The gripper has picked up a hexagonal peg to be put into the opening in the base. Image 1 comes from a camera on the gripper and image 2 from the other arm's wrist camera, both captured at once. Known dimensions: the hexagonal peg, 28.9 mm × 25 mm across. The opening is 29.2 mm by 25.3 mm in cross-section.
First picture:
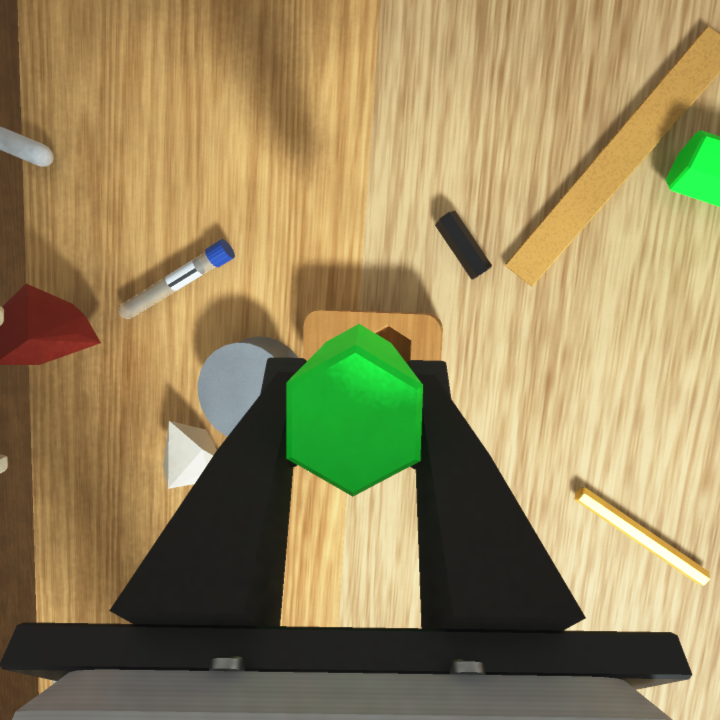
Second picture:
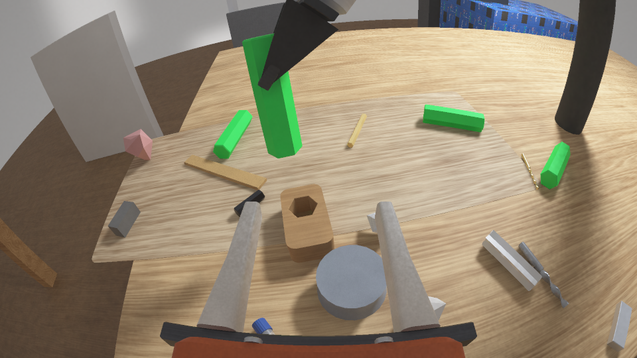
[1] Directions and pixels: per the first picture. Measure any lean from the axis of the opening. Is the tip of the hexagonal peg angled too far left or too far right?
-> Too far left
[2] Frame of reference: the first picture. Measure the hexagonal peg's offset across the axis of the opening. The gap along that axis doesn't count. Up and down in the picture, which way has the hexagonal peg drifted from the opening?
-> Up
